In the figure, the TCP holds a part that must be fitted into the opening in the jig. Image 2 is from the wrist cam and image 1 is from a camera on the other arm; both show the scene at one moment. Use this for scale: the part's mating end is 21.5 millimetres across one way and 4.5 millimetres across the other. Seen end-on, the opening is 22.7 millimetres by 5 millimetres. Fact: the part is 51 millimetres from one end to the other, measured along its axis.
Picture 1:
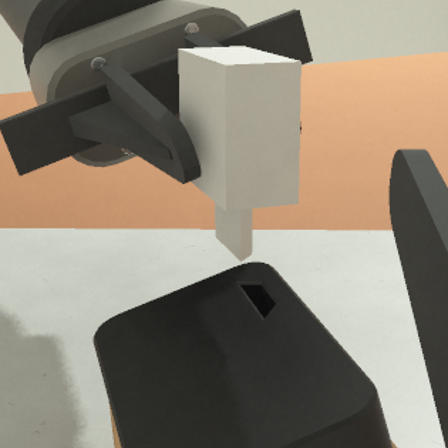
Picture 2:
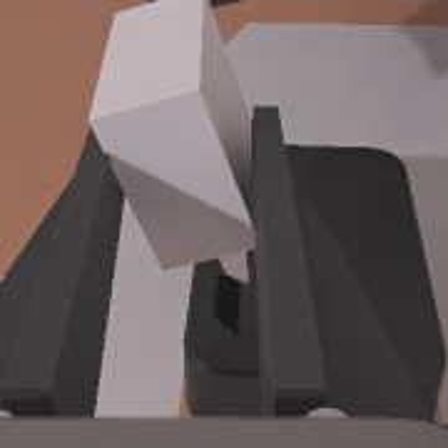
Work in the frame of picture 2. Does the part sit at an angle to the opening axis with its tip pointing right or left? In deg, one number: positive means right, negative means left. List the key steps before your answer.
Tip at (236, 251)
50 mm back along its center line: (154, 53)
If it were straight, that would be at (239, 39)
The difference has a component of 84.6 px left
At about 5.57 px/mm, that's 84.6 / 5.57 = 15.2 mm
Its back end leans asin(15.2 / 50) = 18° that way, so its tip points right
Answer: 18
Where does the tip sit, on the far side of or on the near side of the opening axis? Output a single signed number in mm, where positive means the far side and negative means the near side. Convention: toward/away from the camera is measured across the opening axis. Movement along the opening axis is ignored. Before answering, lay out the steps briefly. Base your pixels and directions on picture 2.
Picture 2: tip at (236, 251), opening at (228, 293)
Picture 1: tip at (235, 248), opening at (259, 295)
Let g be the gap along the axis, d the offset away from picture 2's camera, and s the offset to the right in picture 2
s ≈ 1.7 mm
In picture 2 it looks 8.8 mm out along the axis: 0.72 g + 0.7 d = 8.8
In picture 1 it looks 13.7 mm out along the axis: 0.88 g - 0.47 d - 0.1 s = 13.7
Solving: g = 14.5 mm, d = -2.3 mm
Answer: -2.3
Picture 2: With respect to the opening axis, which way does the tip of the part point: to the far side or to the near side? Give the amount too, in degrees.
1° to the far side
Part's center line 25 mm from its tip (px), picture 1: (235, 157)
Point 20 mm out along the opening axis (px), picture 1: (238, 230)
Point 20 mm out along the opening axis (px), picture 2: (228, 225)
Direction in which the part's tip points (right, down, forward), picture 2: [0.30, 0.78, 0.54]
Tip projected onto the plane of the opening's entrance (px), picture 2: (236, 301)
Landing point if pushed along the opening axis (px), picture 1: (250, 294)
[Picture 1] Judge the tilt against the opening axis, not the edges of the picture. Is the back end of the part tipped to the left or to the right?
right
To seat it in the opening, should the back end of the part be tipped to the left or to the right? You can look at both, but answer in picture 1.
left
